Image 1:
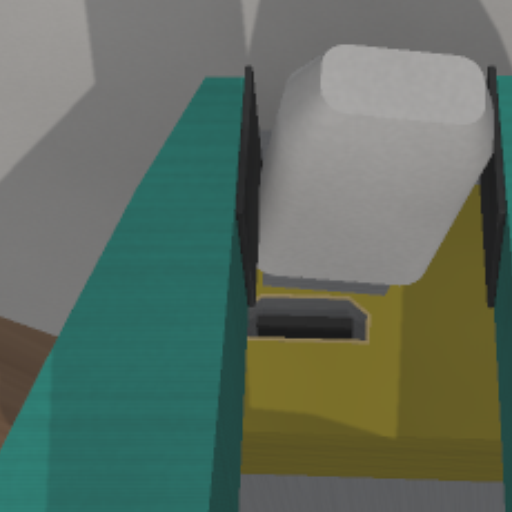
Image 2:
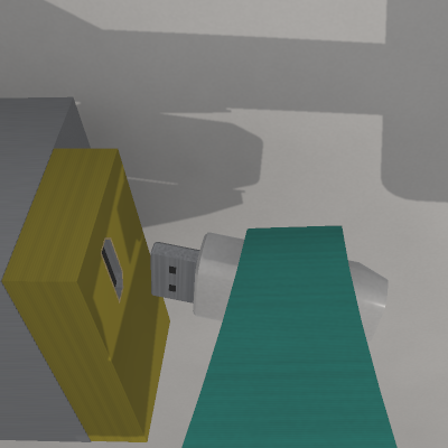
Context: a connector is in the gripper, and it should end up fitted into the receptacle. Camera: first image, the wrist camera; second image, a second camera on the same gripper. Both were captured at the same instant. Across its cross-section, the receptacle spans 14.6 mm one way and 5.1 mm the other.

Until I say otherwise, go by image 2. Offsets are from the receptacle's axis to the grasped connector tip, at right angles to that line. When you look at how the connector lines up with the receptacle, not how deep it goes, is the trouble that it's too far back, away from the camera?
Yes

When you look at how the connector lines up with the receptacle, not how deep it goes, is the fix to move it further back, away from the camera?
No

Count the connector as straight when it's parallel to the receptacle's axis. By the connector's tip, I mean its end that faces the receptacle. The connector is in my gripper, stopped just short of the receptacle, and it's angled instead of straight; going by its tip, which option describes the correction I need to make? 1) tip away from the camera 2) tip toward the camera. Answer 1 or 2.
1

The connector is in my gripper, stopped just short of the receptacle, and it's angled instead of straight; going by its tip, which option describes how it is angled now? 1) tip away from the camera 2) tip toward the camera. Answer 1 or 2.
2

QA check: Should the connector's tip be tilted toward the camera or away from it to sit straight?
The tip should be tilted 5° away from the camera.

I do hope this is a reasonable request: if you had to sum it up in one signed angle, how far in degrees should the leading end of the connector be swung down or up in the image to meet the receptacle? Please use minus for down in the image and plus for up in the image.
-11°

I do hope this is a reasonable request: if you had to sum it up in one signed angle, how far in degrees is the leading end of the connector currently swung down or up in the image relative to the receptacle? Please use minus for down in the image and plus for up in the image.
+11°
